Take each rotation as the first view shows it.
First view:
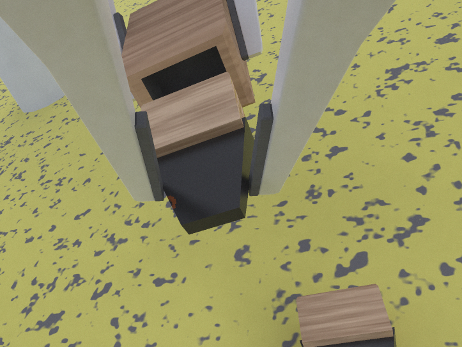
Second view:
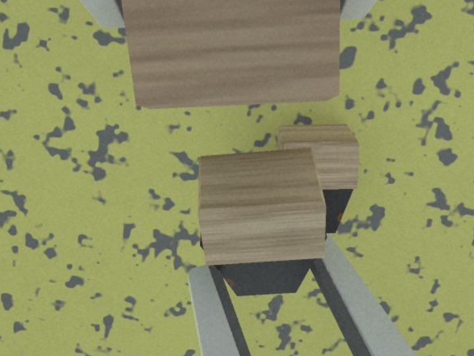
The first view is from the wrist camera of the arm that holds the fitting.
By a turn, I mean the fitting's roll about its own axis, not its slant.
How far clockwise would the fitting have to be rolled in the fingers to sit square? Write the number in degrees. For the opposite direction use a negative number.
18
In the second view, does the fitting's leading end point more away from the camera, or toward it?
Toward
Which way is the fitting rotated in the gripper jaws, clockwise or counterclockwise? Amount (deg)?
Counterclockwise, 18°
